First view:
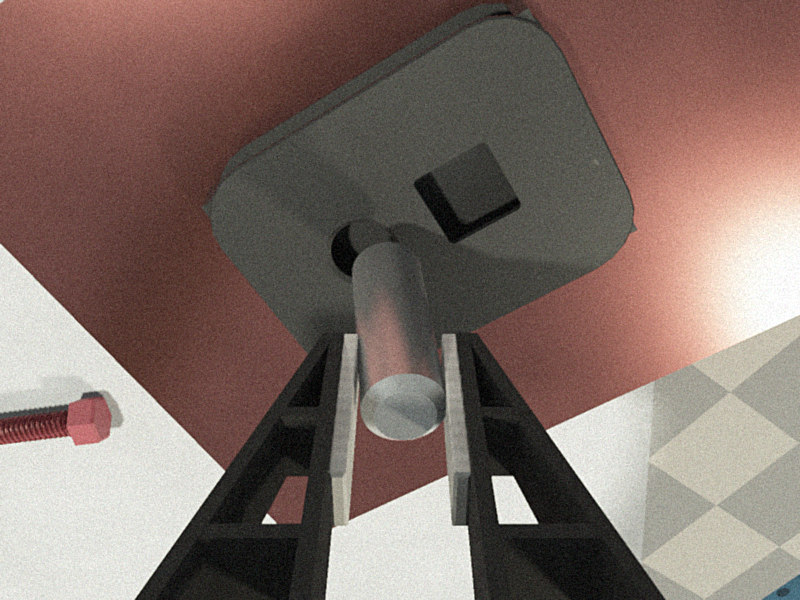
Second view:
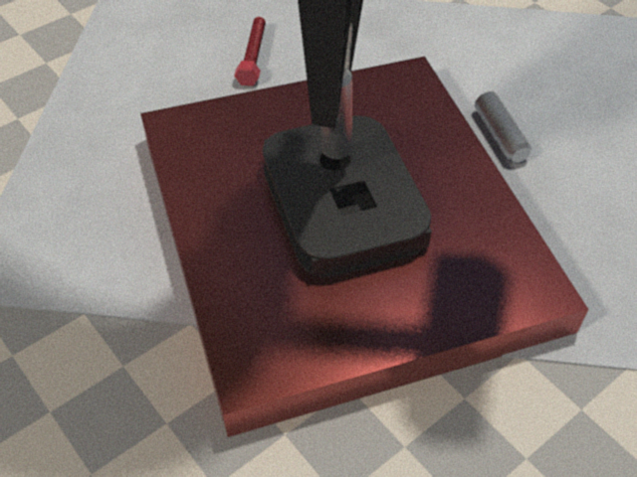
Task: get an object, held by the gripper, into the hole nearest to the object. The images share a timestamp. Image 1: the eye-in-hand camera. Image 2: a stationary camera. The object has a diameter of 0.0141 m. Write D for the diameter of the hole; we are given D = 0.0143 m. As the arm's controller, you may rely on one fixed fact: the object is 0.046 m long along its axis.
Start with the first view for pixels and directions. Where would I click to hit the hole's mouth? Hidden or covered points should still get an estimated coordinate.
(363, 252)
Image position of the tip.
(385, 267)
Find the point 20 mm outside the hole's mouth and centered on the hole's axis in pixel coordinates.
(362, 300)
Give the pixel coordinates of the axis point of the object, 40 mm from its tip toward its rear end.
(402, 392)
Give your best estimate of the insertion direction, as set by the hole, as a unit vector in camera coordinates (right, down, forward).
[-0.03, -0.52, 0.85]
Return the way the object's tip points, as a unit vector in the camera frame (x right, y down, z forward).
[-0.08, -0.55, 0.83]
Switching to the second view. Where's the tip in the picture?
(337, 150)
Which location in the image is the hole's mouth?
(334, 158)
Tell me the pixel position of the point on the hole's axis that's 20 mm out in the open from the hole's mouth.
(335, 126)
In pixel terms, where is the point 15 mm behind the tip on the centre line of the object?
(336, 127)
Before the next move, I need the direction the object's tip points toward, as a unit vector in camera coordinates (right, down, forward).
[0.03, 0.59, 0.80]
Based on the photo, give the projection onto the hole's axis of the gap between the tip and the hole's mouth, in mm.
10 mm
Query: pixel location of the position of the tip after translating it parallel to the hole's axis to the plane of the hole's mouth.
(336, 166)
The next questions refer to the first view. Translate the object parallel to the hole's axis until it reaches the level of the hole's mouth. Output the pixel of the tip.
(385, 244)
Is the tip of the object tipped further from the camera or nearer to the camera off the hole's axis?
nearer
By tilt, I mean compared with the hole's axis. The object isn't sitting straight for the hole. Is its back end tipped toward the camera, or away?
Away
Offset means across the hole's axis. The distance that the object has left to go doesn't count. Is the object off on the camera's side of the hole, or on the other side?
the camera's side
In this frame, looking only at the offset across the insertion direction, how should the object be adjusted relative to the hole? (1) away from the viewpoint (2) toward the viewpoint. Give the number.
1
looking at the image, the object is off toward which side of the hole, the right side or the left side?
the right side
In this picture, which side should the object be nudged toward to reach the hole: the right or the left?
It should be nudged toward the left.
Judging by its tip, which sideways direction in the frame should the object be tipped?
Right
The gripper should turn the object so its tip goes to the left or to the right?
So the tip goes to the right.
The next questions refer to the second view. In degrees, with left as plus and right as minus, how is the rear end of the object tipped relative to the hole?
+3°
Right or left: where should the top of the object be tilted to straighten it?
right
